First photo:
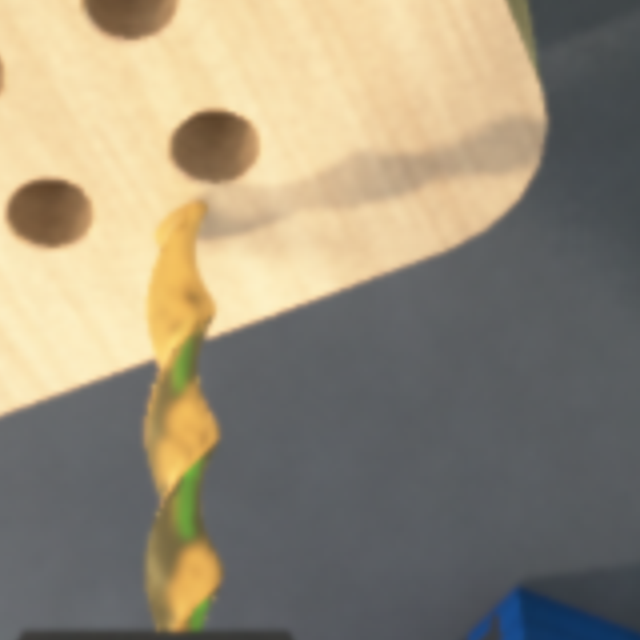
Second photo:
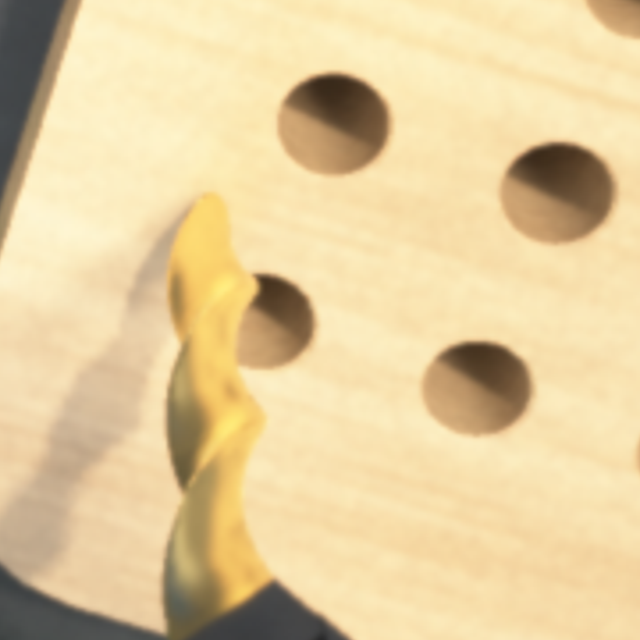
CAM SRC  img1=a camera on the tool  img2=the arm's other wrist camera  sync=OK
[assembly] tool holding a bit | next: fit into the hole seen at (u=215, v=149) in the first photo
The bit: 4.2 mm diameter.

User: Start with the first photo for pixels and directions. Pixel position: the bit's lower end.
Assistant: [180, 222]
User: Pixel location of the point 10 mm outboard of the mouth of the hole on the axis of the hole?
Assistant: [218, 260]
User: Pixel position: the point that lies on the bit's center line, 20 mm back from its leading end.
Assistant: [183, 450]
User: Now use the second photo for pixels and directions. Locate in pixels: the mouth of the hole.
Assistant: [260, 324]
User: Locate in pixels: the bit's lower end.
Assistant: [211, 230]
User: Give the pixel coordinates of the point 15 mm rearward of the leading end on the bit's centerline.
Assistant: [216, 405]
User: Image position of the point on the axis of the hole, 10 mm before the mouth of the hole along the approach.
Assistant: [265, 440]
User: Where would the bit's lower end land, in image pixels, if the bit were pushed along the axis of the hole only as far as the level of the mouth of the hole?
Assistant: [211, 229]
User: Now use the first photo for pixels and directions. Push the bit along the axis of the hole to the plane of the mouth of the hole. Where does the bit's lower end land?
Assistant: [180, 220]
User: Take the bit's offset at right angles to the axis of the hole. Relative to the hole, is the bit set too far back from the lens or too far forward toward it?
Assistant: Too far back from the lens, 5 mm.
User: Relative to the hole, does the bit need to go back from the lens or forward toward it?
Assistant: Forward toward the lens, 5 mm.
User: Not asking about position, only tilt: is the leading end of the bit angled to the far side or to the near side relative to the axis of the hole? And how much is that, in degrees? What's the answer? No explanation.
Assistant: 1.2 deg to the far side
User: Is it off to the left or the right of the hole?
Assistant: left
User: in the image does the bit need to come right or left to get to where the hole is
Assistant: right
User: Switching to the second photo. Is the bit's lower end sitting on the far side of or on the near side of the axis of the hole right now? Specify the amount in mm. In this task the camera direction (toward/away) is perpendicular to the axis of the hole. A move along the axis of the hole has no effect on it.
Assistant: 5 mm to the near side
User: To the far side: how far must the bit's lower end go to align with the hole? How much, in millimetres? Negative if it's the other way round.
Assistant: 5
